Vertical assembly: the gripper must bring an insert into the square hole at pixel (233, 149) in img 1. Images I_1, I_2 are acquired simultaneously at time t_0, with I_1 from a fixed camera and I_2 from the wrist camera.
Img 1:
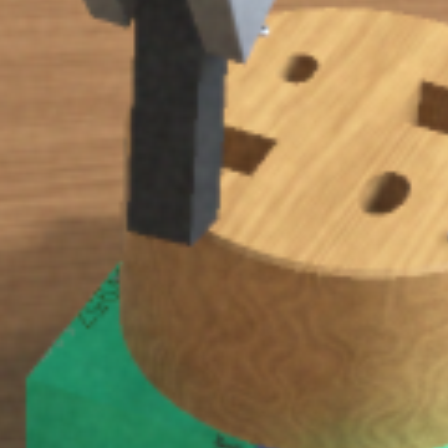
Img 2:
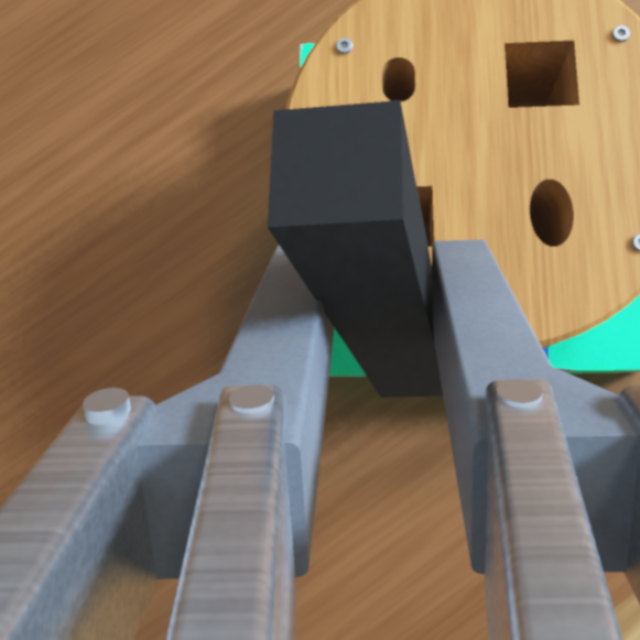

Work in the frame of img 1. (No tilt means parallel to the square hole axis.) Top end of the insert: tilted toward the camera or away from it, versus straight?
Away
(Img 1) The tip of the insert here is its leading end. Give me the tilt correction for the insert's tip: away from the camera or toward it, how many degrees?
Away from the camera, 12°
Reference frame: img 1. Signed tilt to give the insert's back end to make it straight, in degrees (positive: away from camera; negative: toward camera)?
-12°
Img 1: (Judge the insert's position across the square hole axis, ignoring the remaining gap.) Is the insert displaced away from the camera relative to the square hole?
No
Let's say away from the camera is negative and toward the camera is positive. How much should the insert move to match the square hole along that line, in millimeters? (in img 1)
-33.5 mm
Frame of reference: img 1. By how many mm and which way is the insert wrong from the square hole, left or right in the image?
12.4 mm left
